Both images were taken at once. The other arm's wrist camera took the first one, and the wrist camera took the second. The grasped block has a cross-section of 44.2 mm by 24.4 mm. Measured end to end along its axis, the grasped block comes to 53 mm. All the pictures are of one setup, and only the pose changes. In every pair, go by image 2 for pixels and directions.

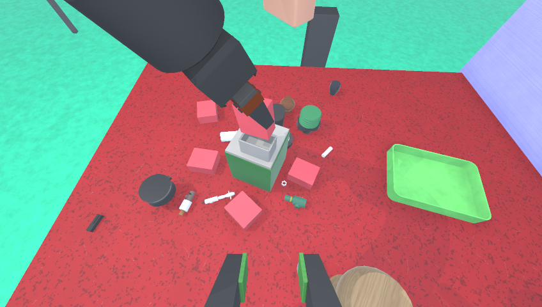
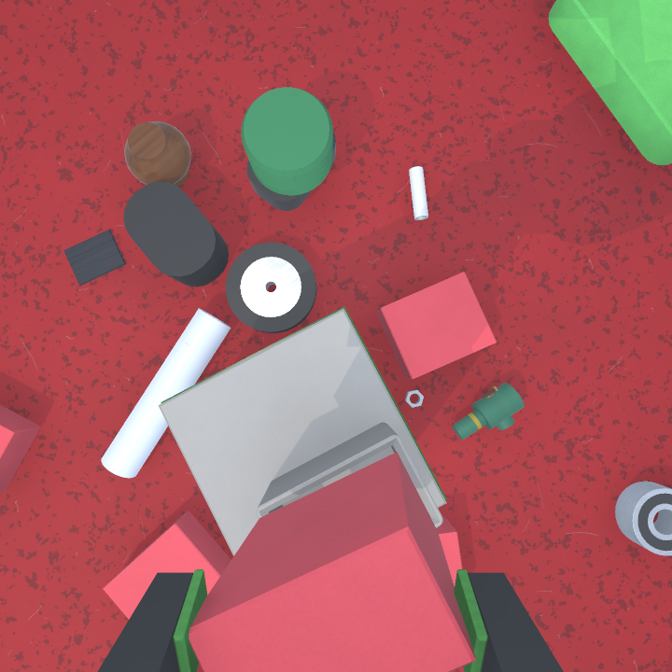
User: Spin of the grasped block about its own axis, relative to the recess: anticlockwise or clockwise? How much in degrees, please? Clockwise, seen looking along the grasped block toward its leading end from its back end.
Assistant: clockwise, 1°
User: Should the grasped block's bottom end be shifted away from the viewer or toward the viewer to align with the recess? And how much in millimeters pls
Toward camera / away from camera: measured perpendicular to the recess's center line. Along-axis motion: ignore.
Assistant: away, 2.7 mm

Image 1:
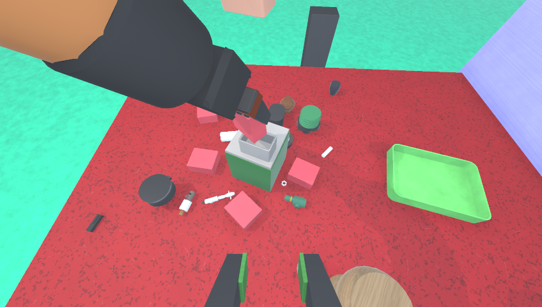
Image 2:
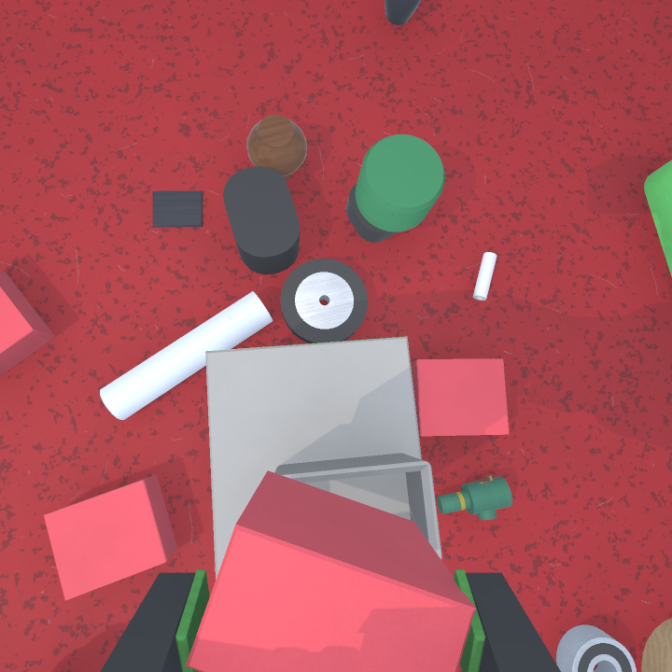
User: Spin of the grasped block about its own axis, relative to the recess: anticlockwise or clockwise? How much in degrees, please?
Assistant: clockwise, 24°
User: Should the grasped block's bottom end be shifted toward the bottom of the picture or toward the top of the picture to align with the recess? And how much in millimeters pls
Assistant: up, 1.6 mm
